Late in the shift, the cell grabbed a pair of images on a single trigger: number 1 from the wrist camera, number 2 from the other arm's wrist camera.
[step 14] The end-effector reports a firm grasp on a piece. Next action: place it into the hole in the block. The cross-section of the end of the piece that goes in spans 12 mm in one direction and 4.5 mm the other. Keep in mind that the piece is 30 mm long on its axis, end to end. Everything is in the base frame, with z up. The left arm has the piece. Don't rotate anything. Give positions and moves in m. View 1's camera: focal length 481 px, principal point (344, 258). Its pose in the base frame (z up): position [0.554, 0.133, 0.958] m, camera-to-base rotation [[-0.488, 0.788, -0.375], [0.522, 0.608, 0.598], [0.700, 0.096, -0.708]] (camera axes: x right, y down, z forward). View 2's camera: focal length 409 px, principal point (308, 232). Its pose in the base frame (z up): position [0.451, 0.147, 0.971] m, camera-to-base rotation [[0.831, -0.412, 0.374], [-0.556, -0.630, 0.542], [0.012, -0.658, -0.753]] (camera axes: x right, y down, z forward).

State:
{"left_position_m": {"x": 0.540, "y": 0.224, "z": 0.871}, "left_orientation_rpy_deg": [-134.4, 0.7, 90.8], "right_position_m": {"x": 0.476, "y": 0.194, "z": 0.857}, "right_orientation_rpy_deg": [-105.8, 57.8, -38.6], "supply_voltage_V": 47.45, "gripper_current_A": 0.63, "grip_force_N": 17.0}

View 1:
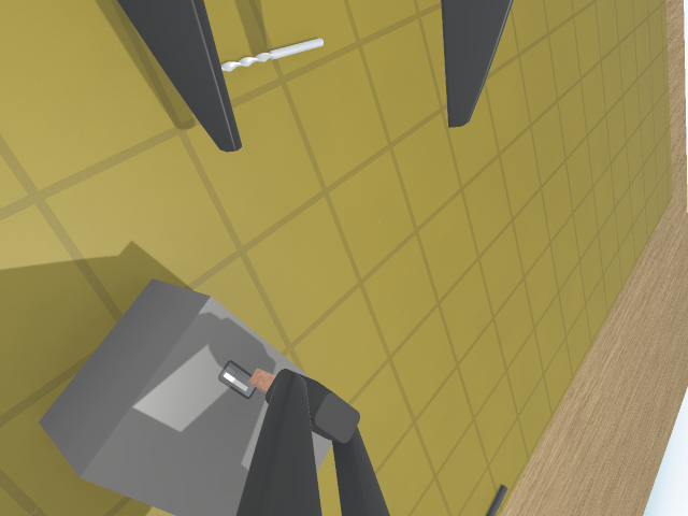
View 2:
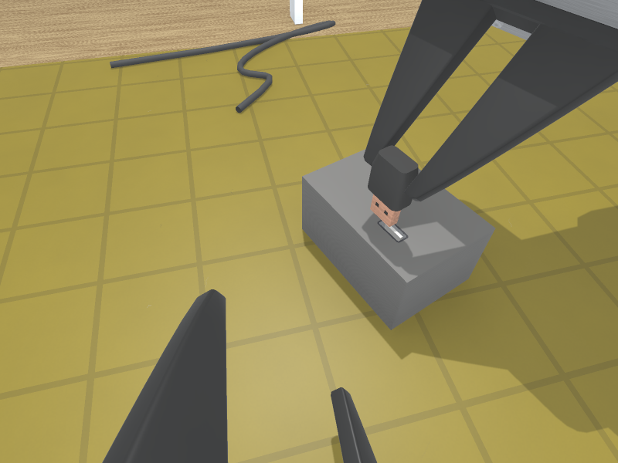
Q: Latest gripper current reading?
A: 0.63 A
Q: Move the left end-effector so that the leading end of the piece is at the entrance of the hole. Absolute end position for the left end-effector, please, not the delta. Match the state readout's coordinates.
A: {"x": 0.543, "y": 0.220, "z": 0.865}
